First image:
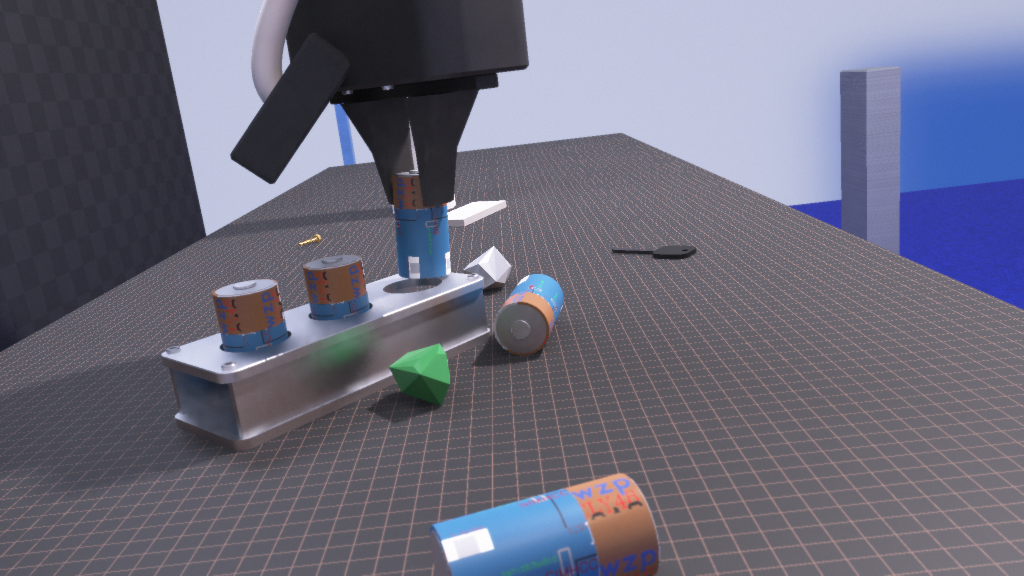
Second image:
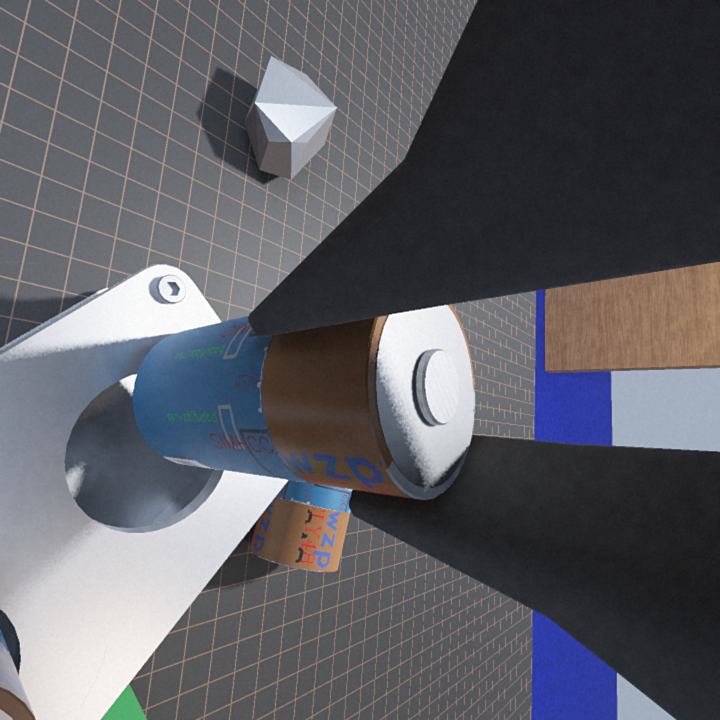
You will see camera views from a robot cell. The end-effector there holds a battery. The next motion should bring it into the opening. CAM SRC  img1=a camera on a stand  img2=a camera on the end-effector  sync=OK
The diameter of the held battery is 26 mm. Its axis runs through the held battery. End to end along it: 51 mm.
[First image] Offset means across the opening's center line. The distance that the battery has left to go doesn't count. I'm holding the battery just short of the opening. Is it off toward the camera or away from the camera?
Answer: It's off away from the camera.
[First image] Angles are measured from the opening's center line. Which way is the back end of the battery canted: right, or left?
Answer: It's canted right.
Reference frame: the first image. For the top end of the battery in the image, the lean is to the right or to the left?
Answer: right
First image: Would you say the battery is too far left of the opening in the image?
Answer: No
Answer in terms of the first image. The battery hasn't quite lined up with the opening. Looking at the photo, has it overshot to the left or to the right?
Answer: It has overshot to the right.
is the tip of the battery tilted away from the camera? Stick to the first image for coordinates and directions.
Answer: no
